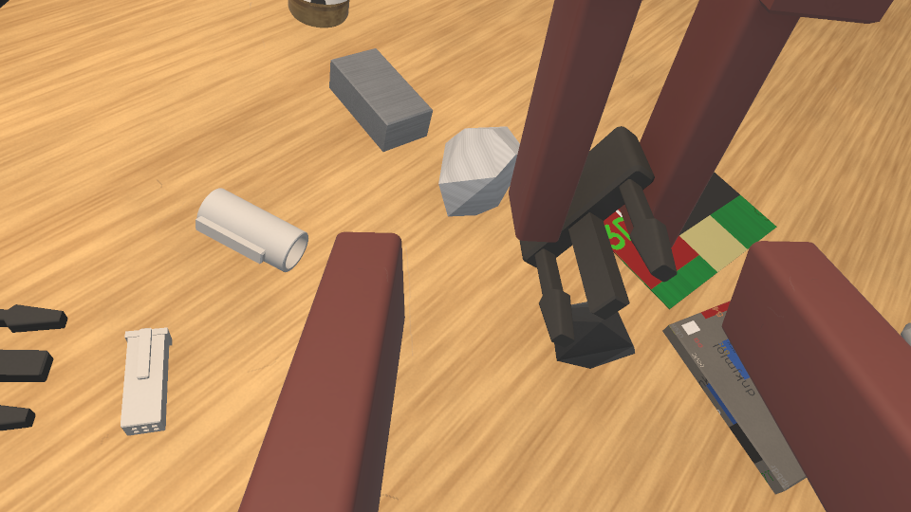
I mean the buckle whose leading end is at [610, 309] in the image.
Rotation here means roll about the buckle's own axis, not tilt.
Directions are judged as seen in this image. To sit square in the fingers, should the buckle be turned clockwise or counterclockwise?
counterclockwise

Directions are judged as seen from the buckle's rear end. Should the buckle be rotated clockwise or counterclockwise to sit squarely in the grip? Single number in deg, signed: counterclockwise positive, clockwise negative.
-31

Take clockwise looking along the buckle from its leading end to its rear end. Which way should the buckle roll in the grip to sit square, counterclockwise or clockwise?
counterclockwise
